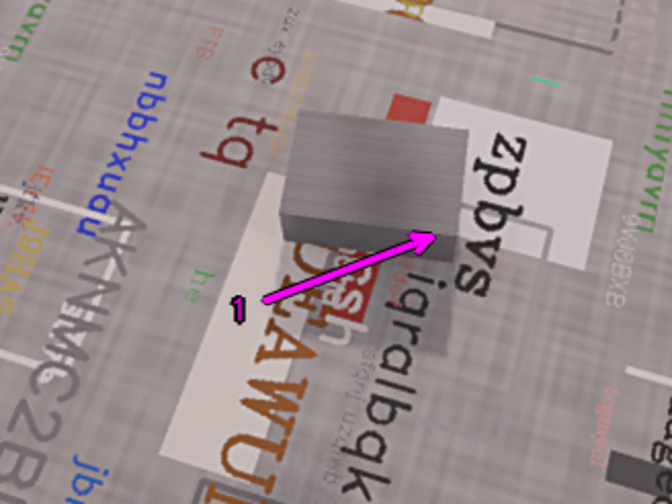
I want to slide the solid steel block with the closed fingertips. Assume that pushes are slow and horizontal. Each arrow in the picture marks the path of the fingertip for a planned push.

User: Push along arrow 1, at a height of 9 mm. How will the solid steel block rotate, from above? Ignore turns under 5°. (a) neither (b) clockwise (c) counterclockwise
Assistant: c
